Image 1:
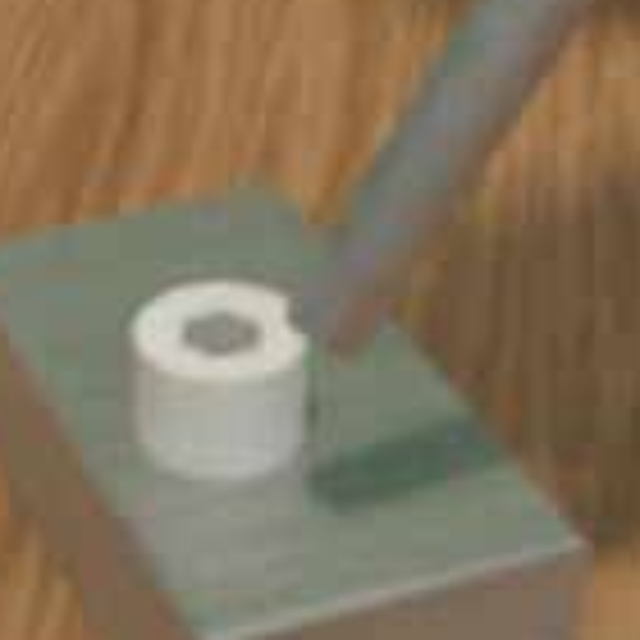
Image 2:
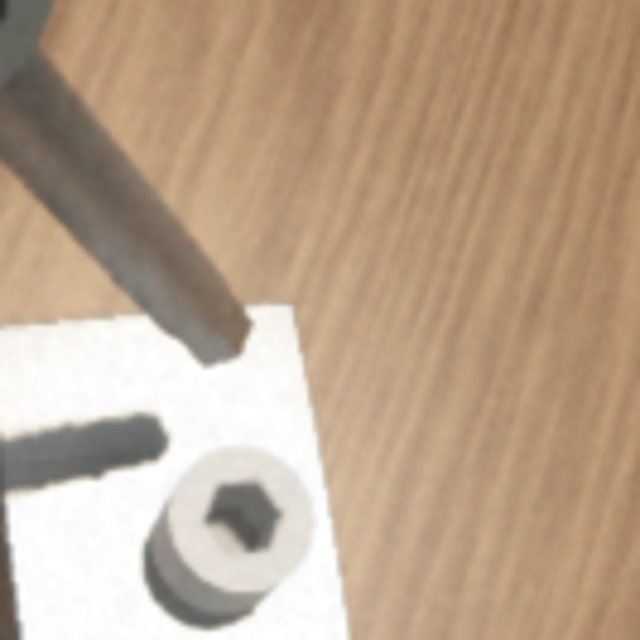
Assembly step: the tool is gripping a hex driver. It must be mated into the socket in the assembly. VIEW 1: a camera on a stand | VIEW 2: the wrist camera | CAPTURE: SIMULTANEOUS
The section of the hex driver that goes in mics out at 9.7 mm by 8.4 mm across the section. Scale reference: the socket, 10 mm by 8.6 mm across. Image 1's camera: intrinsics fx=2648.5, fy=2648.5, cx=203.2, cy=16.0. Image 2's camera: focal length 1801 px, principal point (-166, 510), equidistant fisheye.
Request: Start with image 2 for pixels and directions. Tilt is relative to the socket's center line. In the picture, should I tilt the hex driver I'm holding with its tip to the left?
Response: Yes
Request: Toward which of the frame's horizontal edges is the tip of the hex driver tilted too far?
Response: Toward the bottom edge
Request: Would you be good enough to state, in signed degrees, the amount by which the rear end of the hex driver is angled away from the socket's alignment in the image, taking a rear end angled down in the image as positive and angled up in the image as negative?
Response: -3°
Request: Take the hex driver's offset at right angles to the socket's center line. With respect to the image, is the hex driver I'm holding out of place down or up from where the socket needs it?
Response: up
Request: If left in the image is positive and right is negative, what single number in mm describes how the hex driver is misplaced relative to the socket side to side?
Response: +4.3 mm
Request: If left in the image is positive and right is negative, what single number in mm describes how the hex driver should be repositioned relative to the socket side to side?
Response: -4.3 mm
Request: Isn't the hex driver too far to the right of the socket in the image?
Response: No
